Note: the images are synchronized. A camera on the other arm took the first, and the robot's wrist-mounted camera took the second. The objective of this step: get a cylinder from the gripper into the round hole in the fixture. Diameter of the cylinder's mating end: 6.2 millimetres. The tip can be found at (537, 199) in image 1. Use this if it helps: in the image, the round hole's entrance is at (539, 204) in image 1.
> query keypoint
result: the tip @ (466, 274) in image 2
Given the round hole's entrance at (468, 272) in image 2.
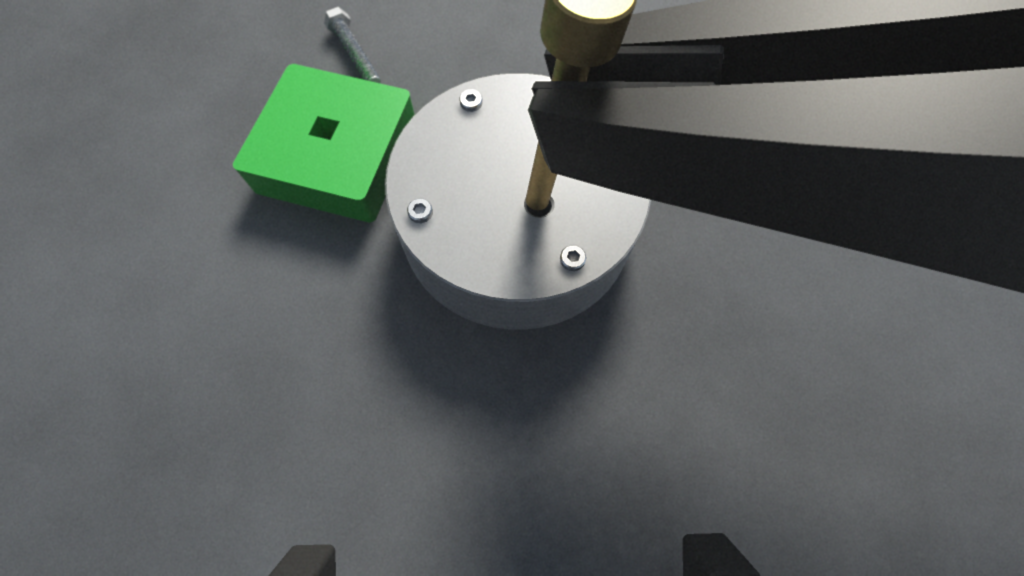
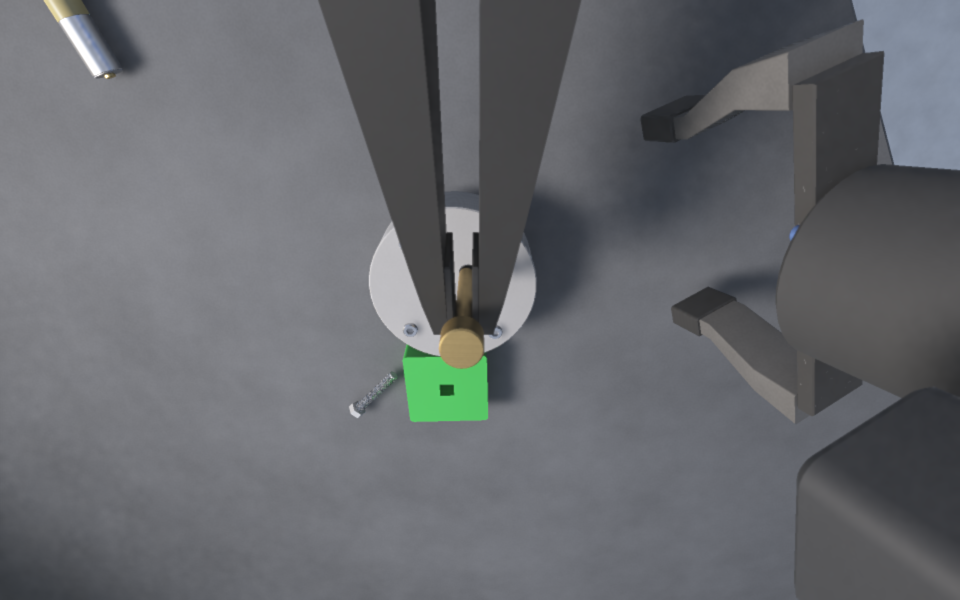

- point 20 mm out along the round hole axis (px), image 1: (544, 158)
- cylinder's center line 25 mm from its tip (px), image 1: (552, 141)
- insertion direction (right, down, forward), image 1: [-0.01, 0.36, 0.93]
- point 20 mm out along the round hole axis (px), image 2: (467, 294)
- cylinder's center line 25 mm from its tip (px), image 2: (464, 298)
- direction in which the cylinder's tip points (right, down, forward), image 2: [0.00, -0.40, 0.92]
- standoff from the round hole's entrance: 0.4 mm
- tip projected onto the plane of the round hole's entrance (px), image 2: (466, 274)
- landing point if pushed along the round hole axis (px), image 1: (537, 200)
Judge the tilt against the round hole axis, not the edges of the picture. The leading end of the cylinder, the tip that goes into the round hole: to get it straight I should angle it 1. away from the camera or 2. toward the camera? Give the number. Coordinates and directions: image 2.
2
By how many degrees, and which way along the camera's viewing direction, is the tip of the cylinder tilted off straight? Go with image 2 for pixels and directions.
5° away from the camera
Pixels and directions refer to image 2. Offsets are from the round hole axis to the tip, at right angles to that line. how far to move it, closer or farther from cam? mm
closer, 0.9 mm
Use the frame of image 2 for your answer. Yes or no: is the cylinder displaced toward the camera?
No
